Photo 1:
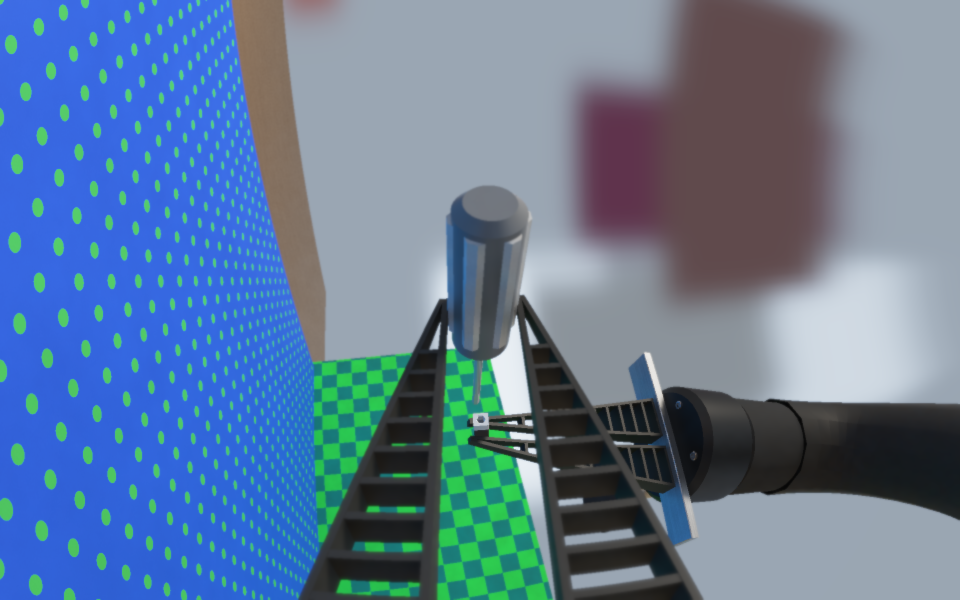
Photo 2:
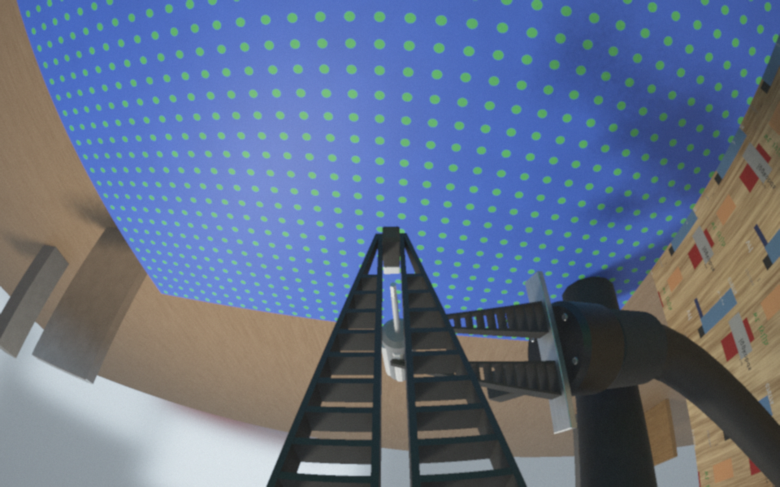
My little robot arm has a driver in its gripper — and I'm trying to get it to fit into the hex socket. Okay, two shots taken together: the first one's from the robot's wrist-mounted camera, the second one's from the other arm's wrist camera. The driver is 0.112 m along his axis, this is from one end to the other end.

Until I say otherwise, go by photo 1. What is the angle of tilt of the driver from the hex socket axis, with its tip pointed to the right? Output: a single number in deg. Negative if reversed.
-3.7
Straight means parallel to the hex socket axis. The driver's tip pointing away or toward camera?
away
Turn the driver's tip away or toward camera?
toward
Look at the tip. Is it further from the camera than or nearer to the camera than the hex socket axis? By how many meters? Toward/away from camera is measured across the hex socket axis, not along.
Nearer, 0.0005 m
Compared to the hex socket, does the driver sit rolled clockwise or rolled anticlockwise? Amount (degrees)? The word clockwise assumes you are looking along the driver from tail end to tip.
Can't tell exactly from this view: probably between 16.0 deg clockwise and 19.0 deg anticlockwise. I'd look again from closer, or from another side.
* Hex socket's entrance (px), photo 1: (480, 419)
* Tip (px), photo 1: (475, 401)
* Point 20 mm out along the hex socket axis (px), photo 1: (479, 399)
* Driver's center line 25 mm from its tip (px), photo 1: (477, 373)
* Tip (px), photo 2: (393, 284)
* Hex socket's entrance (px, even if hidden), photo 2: (391, 266)
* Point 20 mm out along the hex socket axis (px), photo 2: (392, 289)
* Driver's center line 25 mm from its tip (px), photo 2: (395, 310)
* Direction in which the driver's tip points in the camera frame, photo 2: [-0.06, -0.61, -0.79]
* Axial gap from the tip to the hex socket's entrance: 0.0188 m
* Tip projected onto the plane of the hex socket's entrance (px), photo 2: (392, 262)
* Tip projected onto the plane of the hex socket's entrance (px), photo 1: (476, 420)
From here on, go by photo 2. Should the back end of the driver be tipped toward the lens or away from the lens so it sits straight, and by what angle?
Away from the lens, 3.7°
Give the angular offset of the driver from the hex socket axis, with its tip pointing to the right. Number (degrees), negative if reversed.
-2.7
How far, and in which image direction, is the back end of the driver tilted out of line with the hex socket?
2.7° to the right
